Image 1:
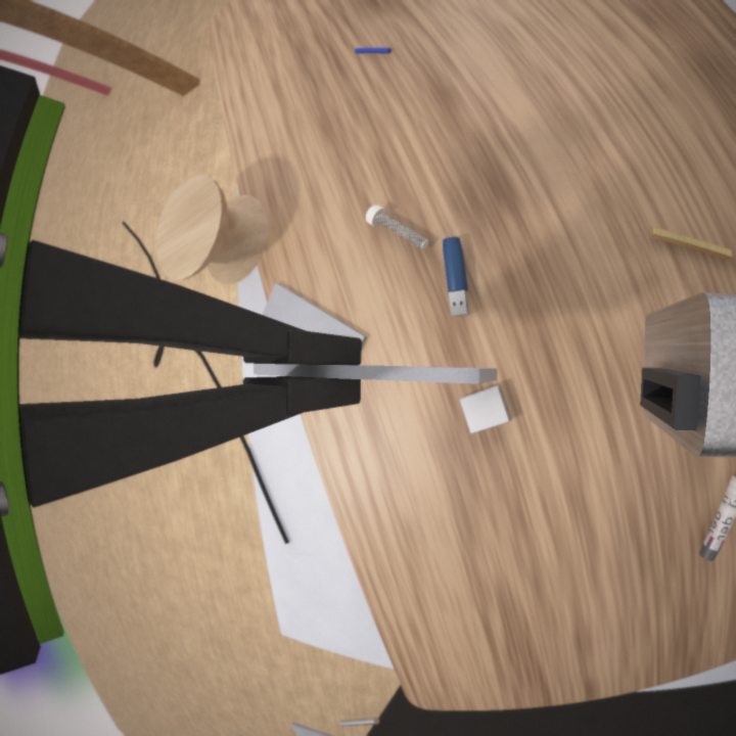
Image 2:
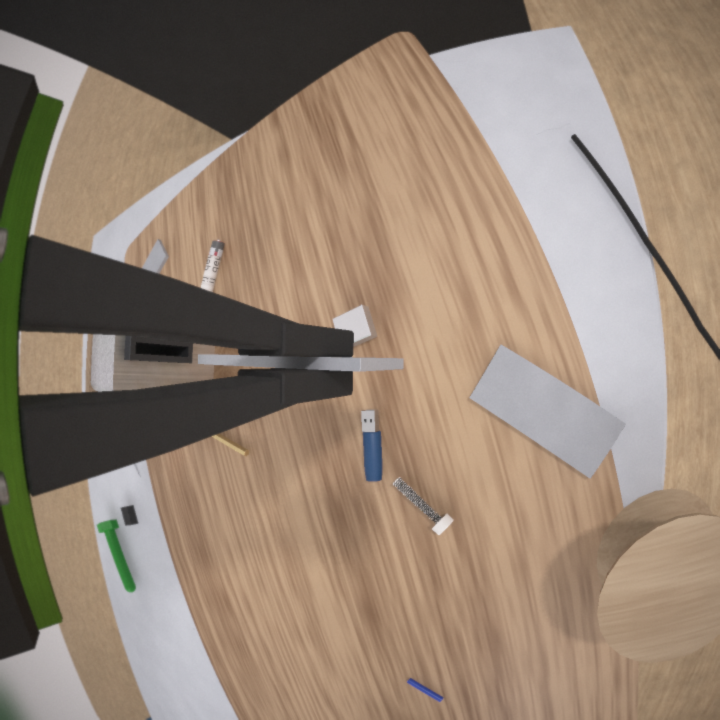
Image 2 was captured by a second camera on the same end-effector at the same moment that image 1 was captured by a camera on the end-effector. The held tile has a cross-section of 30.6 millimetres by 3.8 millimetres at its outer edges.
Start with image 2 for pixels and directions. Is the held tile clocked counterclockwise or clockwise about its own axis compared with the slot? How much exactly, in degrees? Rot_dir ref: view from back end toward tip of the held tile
3° counterclockwise
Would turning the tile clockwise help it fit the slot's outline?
Yes.
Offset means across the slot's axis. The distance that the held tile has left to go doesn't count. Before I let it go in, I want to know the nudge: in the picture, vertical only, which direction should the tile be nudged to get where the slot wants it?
Up
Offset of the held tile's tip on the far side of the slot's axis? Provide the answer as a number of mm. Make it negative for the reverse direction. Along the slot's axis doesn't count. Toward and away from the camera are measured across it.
3.1
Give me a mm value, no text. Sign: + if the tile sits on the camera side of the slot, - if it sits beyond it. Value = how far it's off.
-3.1
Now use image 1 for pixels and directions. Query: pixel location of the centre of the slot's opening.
x=655, y=393
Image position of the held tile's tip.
x=489, y=375
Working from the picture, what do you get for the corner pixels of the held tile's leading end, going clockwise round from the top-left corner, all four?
x=479, y=368, x=497, y=368, x=497, y=380, x=479, y=383
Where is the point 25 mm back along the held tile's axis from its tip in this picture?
x=407, y=372
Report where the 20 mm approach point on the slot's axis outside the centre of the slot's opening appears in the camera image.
x=585, y=391
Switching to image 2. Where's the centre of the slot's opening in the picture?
x=163, y=350
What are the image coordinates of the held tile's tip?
x=226, y=359
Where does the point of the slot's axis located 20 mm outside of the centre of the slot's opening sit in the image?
x=184, y=350
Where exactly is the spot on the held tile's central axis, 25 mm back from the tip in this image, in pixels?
x=269, y=360
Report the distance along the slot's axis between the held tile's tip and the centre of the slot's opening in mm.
46.9 mm
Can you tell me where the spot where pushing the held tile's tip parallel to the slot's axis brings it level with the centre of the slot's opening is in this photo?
x=167, y=357
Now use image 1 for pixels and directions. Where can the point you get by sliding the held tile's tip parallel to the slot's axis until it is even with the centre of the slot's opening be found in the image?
x=653, y=379
